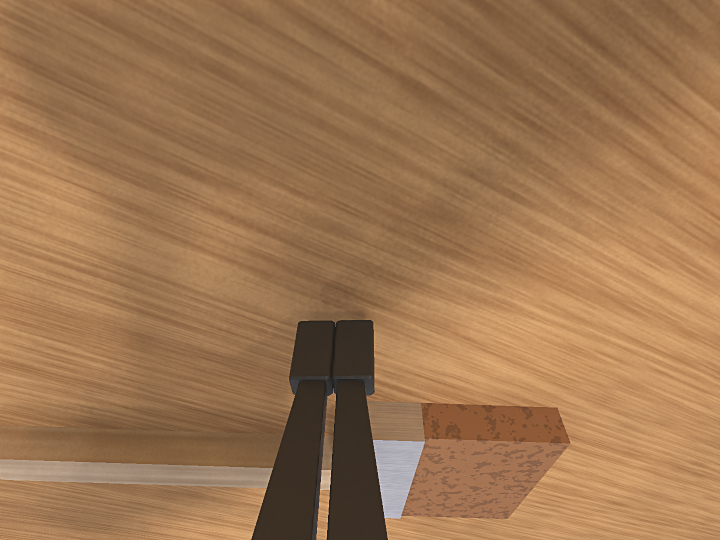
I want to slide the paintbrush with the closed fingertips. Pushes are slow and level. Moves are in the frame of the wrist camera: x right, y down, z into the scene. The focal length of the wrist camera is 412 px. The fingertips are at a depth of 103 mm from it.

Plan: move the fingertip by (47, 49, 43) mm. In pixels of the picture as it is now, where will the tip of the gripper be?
(473, 449)

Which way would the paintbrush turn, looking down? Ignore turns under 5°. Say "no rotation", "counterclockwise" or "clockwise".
clockwise
